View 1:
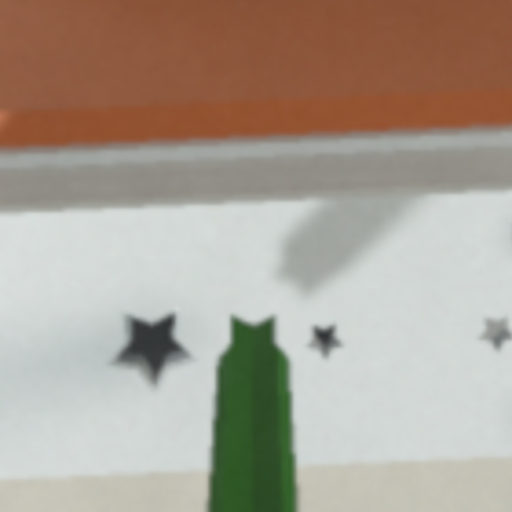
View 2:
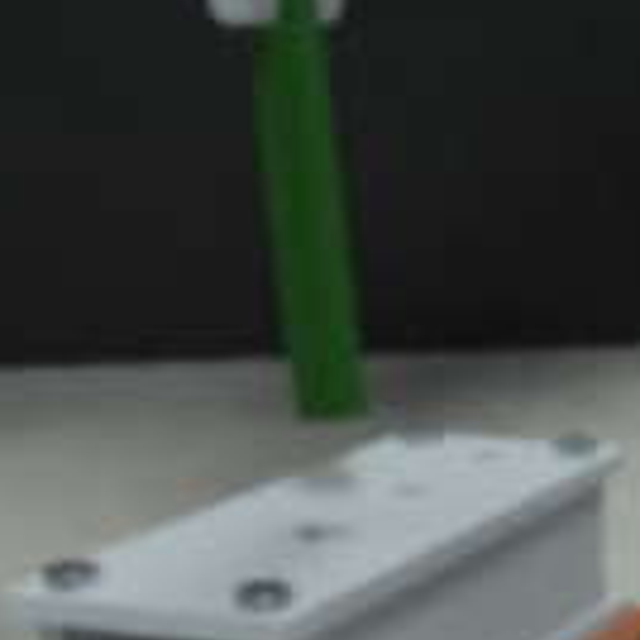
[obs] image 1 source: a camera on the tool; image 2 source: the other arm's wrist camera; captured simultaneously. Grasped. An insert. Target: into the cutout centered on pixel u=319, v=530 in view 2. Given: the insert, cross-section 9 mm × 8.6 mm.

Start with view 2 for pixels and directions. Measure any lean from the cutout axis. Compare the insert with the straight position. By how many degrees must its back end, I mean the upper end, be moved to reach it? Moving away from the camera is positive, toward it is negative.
-4°

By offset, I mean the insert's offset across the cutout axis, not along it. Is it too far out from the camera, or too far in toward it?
Too far out from the camera, 14.5 mm.

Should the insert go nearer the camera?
Yes

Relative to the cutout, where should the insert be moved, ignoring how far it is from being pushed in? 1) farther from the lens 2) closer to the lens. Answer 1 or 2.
2

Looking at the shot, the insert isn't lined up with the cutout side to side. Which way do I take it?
Left

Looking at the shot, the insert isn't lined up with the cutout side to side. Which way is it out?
Right

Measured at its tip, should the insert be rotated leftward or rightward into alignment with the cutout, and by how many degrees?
Leftward, 4°
